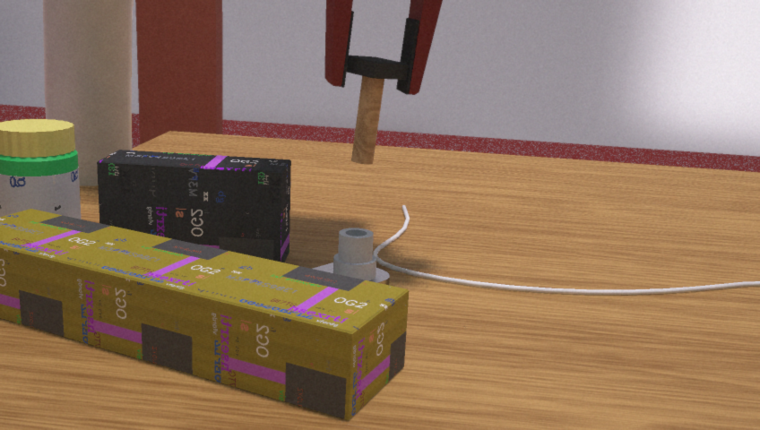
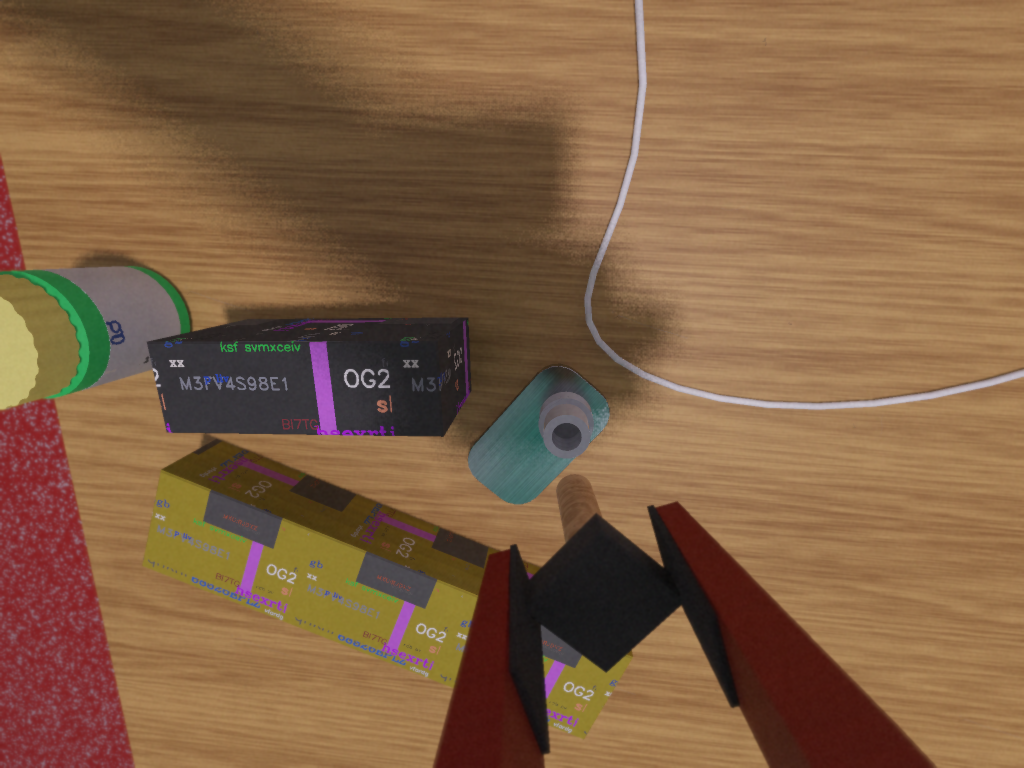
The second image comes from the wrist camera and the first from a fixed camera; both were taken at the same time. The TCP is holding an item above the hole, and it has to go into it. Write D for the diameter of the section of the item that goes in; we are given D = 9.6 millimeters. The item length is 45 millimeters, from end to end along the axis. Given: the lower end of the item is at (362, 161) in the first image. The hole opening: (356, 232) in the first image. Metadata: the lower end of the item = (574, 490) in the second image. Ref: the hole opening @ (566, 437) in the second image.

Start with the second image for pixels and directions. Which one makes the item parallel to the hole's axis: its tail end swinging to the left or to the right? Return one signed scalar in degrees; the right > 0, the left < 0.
-5.0

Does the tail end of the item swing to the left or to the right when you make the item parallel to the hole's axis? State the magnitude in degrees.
5.0° left

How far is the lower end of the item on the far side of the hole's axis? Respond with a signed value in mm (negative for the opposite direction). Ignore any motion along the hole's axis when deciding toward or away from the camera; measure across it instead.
2.2

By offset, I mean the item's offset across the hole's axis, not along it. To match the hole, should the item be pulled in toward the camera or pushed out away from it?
Pulled in

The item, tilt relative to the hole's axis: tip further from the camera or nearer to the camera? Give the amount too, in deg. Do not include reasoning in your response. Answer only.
0.7° further
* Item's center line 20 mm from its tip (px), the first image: (368, 116)
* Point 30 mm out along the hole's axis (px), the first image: (359, 167)
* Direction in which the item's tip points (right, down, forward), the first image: [-0.14, 0.96, 0.26]
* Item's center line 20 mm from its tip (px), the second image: (584, 531)
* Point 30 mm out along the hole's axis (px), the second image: (568, 477)
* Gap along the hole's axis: 33.3 mm
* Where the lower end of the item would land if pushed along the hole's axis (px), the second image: (570, 442)
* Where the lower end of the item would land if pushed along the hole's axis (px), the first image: (358, 234)

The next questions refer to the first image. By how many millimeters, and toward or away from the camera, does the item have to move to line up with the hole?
2.2 mm away from the camera.

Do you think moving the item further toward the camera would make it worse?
Yes
